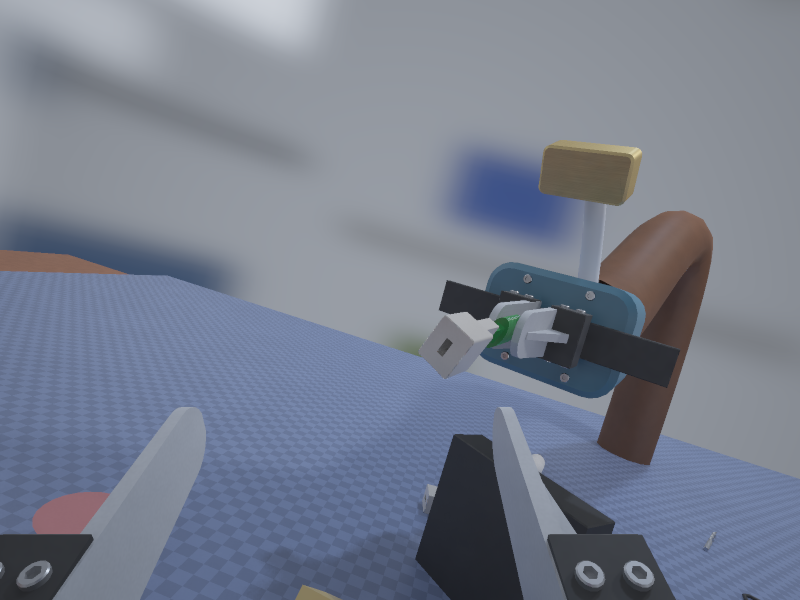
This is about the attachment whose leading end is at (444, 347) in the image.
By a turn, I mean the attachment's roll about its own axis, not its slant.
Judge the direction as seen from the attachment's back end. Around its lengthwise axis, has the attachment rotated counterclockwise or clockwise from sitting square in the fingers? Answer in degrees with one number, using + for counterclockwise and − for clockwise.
+24
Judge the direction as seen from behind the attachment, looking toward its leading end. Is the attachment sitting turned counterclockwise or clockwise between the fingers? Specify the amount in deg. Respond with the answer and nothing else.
counterclockwise, 24 degrees
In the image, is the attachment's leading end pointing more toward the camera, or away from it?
toward
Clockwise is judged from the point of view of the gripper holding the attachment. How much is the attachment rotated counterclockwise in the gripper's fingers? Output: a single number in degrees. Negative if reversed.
+24
